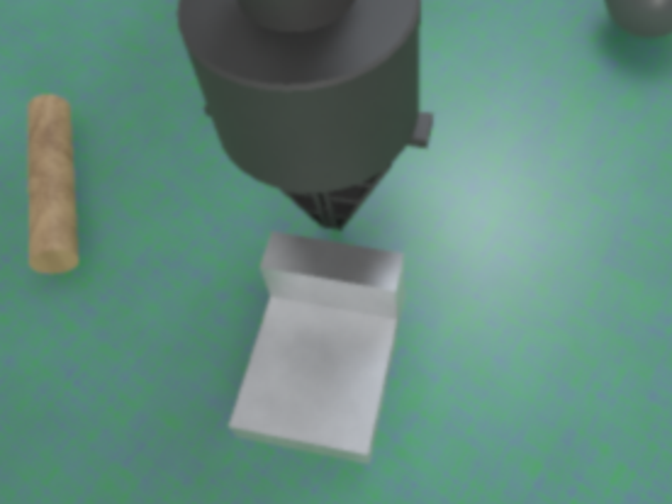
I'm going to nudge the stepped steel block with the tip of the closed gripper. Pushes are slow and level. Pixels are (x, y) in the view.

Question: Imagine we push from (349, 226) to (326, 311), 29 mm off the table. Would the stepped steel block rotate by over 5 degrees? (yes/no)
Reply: no
